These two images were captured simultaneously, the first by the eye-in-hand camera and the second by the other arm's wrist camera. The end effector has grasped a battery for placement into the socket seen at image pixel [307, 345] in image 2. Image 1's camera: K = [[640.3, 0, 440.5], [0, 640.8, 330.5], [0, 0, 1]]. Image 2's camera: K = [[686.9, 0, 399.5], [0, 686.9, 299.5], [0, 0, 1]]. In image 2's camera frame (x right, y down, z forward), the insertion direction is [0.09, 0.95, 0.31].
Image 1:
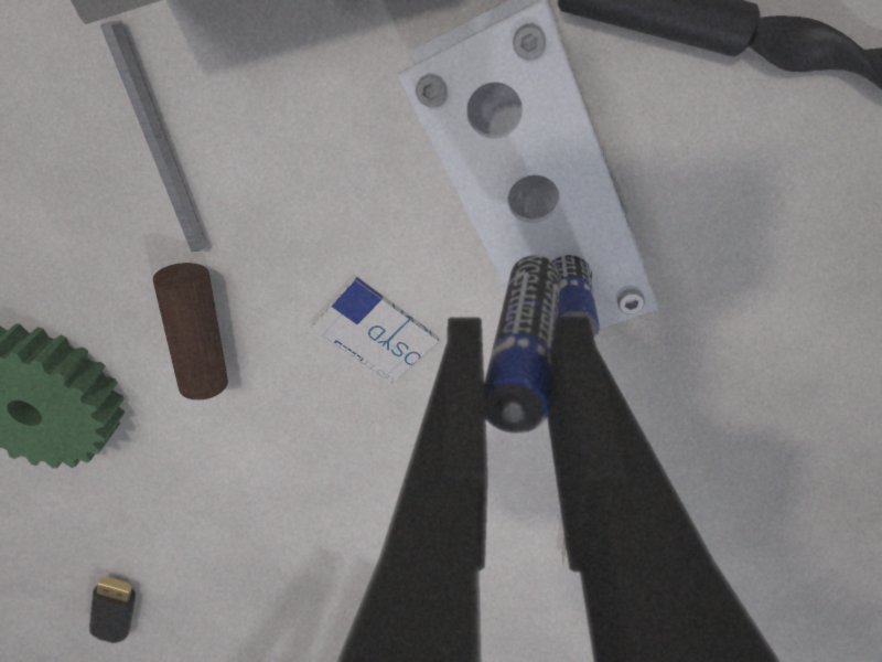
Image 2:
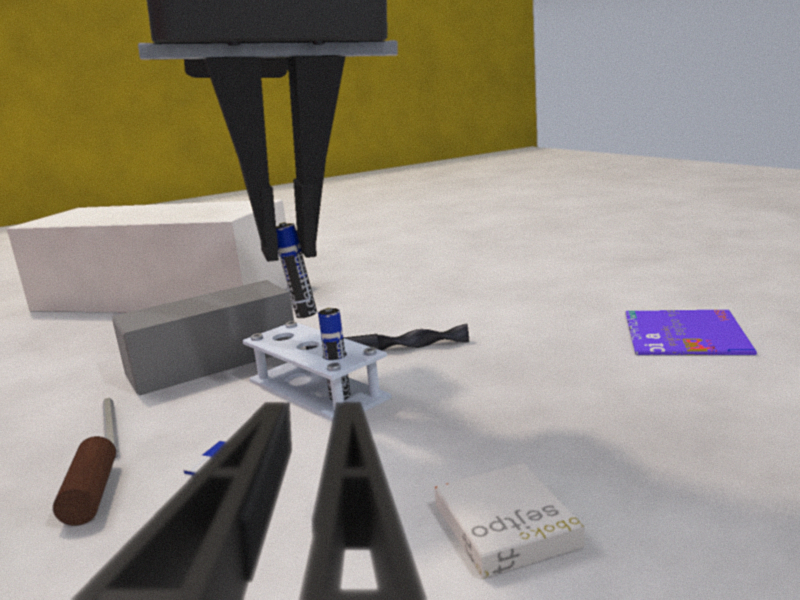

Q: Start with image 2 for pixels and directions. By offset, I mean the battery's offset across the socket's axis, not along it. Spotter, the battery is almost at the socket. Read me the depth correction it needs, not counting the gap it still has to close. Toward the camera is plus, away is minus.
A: -8.9 mm
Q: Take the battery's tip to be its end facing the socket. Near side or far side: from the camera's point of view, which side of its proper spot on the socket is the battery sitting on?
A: Near side
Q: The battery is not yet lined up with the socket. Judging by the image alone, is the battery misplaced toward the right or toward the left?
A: Toward the right
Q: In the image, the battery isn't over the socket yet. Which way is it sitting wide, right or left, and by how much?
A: Right, 1.7 mm
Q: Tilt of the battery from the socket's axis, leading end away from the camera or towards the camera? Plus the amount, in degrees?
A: Towards, 2°
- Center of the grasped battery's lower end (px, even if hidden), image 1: (535, 277)
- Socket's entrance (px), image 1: (533, 199)
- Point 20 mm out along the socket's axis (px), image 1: (536, 240)
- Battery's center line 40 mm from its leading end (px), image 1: (516, 392)
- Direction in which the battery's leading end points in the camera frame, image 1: [0.20, -0.53, 0.83]
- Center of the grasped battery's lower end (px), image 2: (306, 314)
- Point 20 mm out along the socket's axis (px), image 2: (302, 307)
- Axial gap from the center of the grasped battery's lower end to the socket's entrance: 18.9 mm
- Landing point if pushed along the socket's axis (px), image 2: (312, 351)
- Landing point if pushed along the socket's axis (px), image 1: (533, 235)
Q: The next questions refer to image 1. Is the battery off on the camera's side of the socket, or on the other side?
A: the other side
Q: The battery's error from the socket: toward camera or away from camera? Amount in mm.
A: Away from camera, 9.1 mm.
